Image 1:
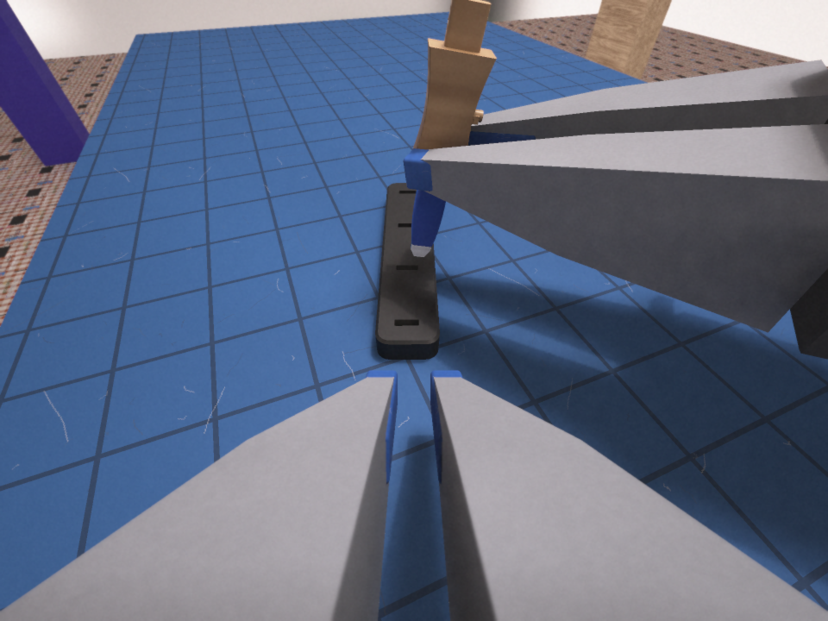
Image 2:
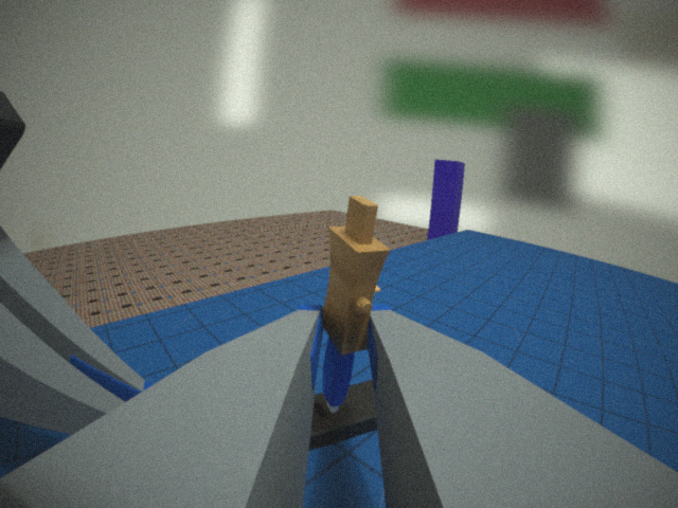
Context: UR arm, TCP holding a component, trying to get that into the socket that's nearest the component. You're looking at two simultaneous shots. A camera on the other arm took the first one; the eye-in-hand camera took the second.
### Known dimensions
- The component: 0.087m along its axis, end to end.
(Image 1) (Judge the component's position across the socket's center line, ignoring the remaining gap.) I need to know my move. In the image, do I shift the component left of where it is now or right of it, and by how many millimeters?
Left of it, 5 mm
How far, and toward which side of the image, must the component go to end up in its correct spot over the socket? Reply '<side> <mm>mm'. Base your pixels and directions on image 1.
left 5mm
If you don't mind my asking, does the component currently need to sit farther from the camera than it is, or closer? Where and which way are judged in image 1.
closer
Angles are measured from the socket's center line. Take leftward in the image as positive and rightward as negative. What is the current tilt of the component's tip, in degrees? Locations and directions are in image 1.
9°
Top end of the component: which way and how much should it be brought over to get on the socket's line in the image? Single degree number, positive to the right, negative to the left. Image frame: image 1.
-9°
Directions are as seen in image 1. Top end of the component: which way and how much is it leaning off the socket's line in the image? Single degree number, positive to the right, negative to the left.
9°
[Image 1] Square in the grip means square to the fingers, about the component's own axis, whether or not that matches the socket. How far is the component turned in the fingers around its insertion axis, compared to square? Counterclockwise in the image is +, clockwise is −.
25°
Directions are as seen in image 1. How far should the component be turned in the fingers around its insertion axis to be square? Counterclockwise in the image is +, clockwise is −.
-25°
